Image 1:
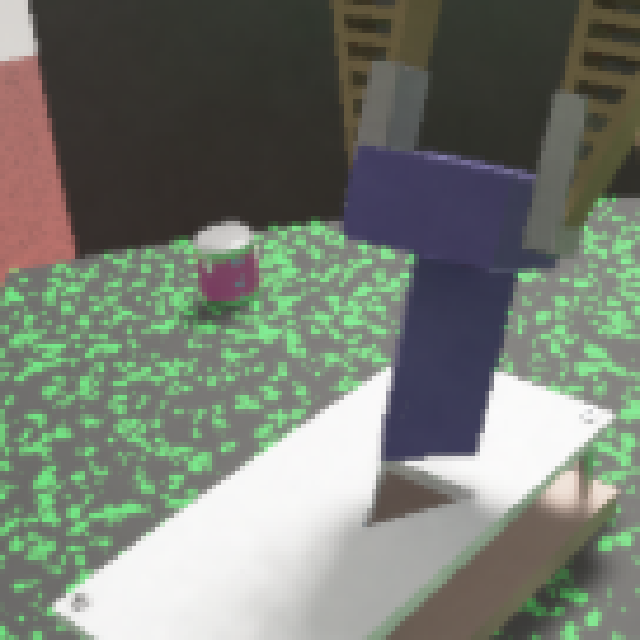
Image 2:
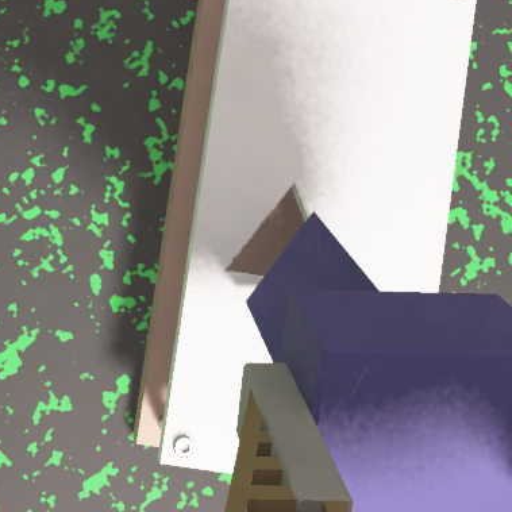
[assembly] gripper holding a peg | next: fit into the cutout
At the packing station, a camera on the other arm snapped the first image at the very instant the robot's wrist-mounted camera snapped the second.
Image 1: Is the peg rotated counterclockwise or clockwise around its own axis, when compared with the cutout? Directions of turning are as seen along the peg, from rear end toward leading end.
Counterclockwise
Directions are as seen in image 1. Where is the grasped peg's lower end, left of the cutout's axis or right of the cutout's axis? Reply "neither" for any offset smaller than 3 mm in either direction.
neither
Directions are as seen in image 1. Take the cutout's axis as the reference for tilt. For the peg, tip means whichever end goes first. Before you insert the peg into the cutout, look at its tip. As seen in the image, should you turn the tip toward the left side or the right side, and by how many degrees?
The right side, 14 degrees
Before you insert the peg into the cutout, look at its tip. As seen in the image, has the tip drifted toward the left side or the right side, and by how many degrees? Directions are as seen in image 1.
The left side, 14 degrees
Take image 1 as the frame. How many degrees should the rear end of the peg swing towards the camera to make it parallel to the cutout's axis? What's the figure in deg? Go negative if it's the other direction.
17
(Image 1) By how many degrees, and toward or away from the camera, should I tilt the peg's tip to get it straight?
17 degrees, away from the camera.
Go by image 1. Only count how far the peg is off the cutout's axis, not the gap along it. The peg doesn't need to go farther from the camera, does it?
No, it doesn't.
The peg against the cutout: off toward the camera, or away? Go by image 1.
away
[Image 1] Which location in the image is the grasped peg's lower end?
[412, 448]
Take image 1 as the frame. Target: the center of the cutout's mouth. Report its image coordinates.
[408, 490]
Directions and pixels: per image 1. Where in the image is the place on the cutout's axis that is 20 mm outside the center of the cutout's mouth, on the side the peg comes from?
[405, 427]
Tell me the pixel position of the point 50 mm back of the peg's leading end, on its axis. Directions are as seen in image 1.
[449, 262]
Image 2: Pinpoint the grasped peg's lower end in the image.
[305, 272]
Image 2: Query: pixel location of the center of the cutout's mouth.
[286, 246]
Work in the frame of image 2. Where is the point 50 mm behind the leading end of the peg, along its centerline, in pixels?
[371, 373]
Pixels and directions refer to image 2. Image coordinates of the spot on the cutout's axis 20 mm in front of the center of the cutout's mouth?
[311, 248]
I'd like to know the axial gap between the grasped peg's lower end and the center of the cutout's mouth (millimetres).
9 mm
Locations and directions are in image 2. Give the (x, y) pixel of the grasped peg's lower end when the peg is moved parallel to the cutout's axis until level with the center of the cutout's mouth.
[294, 271]
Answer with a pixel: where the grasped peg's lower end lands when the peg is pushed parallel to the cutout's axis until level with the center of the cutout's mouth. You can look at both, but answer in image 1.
[413, 474]
